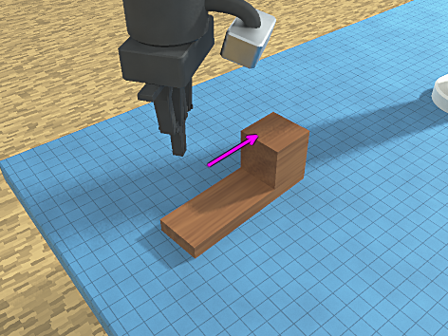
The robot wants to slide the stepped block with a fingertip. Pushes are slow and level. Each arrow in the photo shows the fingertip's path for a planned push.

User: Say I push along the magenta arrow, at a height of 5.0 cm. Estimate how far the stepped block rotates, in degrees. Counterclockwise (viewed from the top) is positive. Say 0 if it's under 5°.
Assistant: -15

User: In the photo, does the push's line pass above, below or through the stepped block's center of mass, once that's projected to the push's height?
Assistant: Above it

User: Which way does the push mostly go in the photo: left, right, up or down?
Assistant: right

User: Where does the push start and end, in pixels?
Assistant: From [209, 165] to [255, 136]
